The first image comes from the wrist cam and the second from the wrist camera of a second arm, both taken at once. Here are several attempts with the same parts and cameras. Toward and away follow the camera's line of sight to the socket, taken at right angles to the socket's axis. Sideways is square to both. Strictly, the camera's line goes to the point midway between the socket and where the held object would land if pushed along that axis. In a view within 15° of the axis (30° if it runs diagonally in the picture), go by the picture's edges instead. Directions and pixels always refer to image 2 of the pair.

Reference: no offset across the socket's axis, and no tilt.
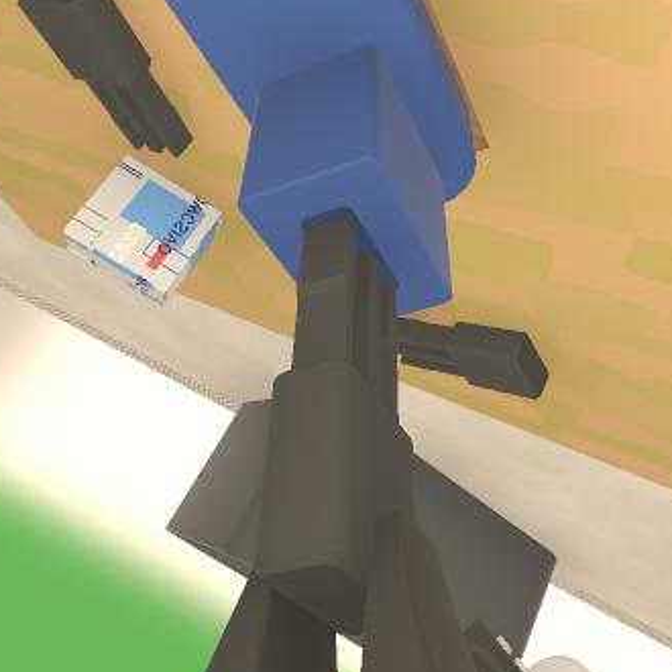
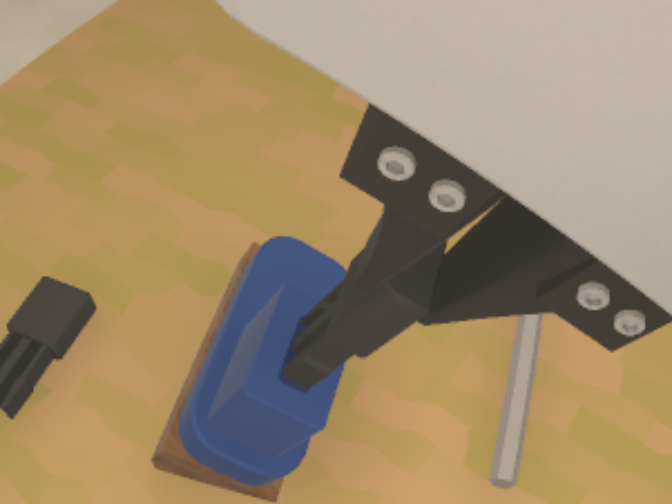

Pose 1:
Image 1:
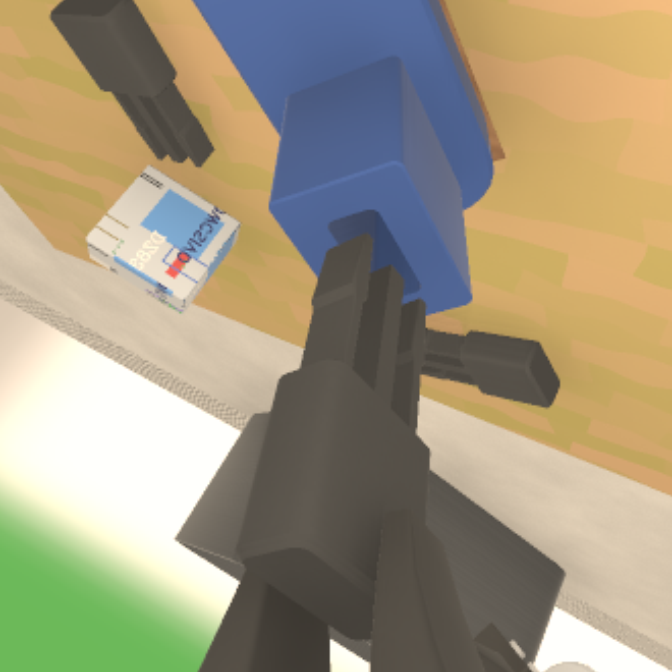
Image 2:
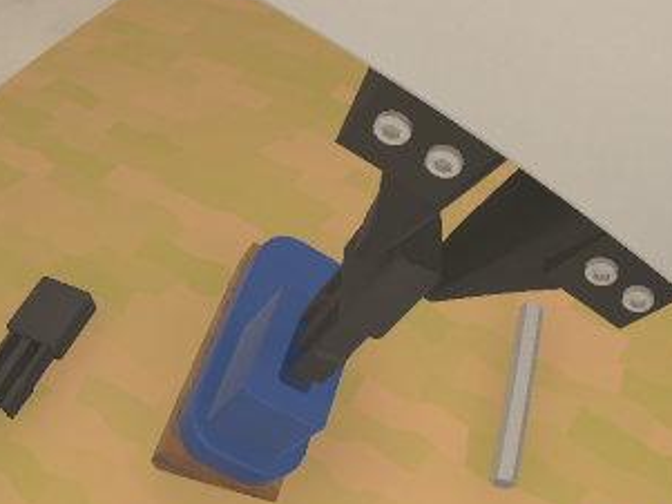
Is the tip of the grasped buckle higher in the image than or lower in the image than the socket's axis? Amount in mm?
0 mm
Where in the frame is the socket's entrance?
[304, 353]
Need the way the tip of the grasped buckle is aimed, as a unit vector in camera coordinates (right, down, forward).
[-0.44, 0.47, 0.76]

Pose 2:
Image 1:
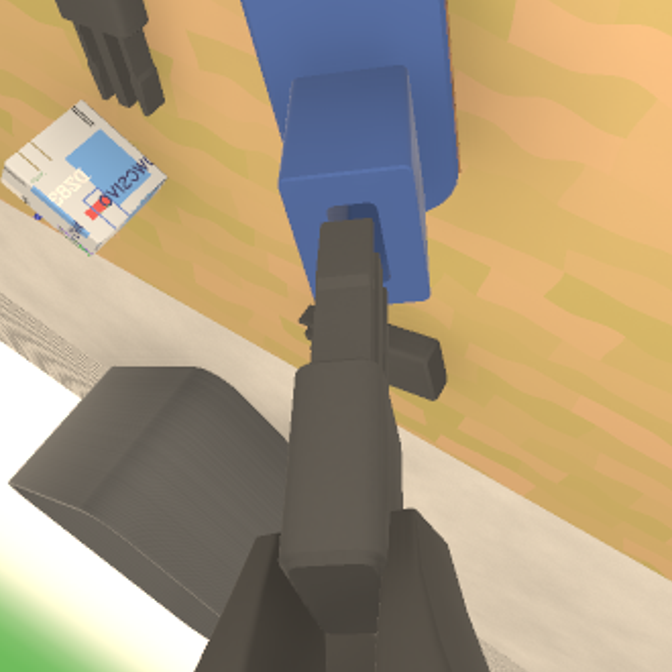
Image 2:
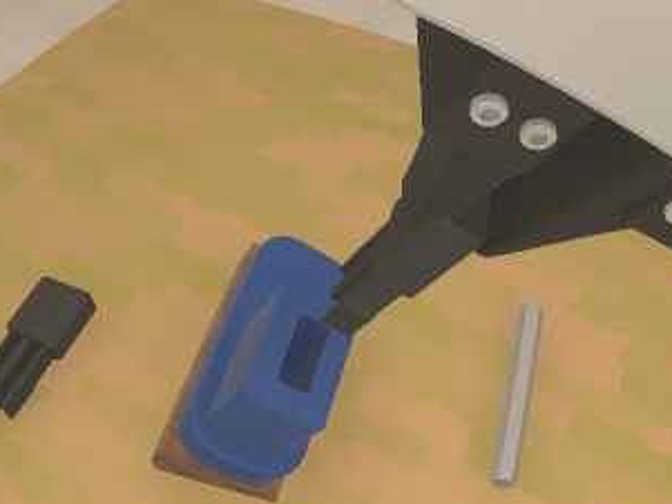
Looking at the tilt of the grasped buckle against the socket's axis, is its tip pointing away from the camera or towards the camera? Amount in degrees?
0.0°
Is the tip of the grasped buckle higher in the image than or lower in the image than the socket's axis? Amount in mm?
Higher, 3 mm
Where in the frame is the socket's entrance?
[304, 353]
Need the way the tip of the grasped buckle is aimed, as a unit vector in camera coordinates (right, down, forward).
[-0.47, 0.37, 0.80]

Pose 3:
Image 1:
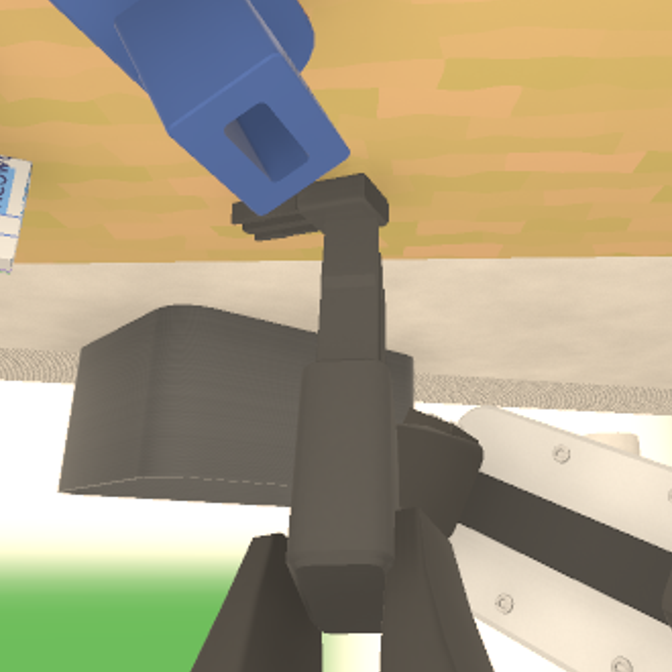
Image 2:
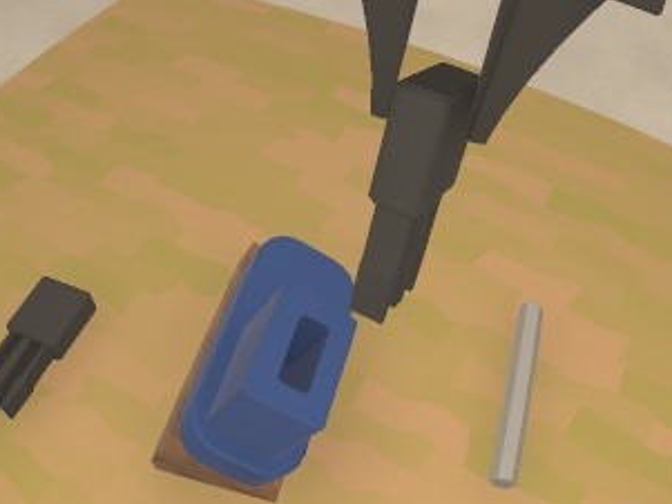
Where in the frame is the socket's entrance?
[304, 353]
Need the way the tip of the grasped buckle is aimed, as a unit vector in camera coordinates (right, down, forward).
[-0.20, 0.76, 0.62]

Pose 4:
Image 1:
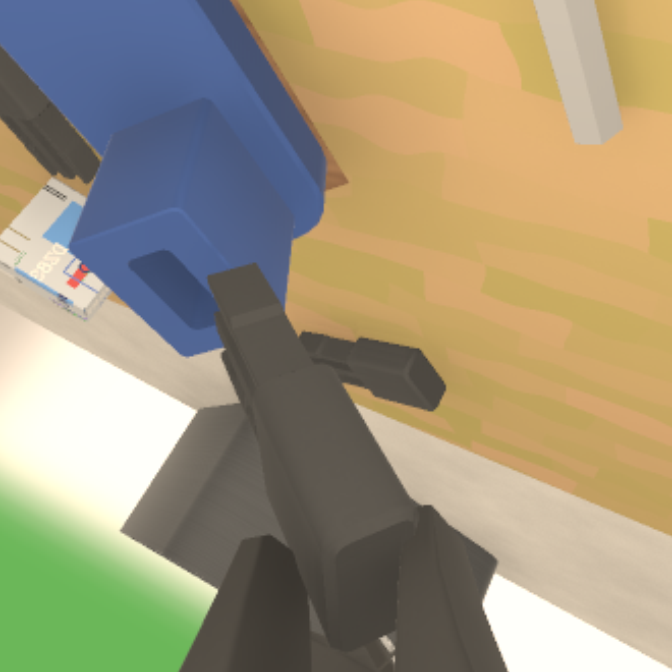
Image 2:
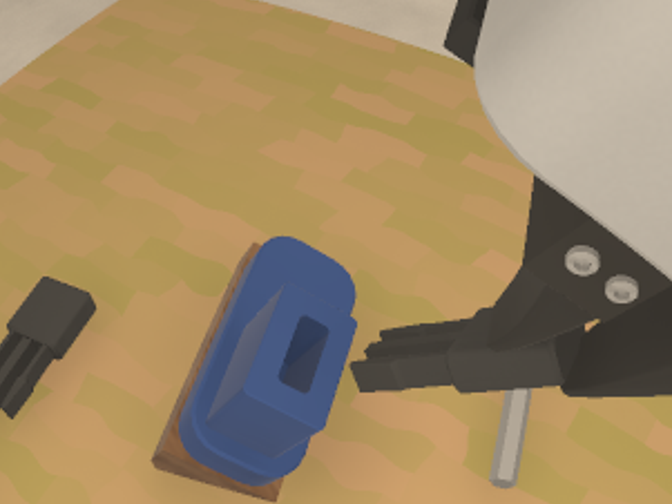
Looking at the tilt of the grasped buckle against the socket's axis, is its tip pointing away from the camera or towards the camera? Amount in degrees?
Towards, 12.8°
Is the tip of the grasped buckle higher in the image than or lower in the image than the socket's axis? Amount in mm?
Lower, 11 mm
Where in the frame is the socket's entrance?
[304, 353]
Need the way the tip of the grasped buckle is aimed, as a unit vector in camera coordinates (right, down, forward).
[-0.80, 0.10, 0.59]

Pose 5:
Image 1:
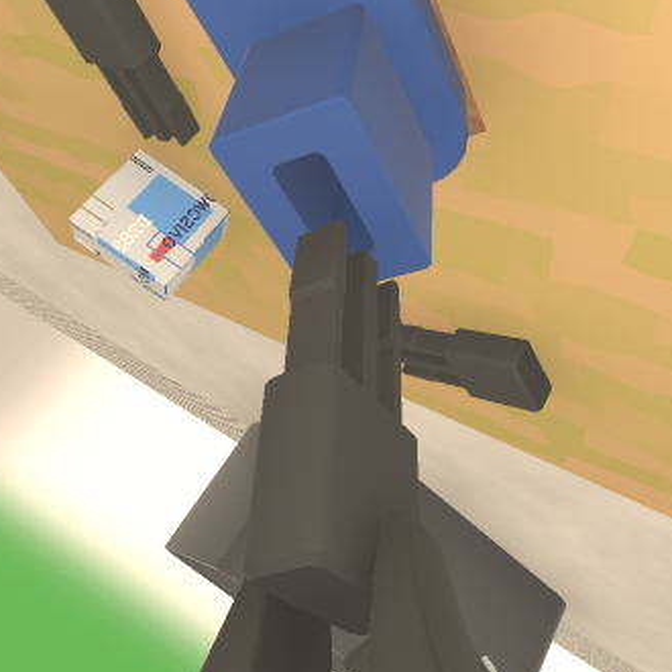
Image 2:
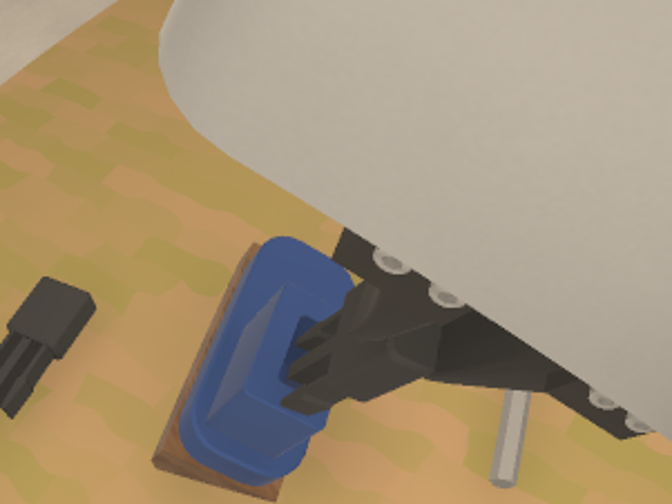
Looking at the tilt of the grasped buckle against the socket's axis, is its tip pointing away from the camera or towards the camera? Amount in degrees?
Away, 3.5°
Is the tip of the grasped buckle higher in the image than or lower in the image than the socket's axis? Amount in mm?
Lower, 4 mm
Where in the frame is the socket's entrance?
[304, 353]
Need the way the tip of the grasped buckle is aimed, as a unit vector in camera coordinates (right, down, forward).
[-0.48, 0.28, 0.83]
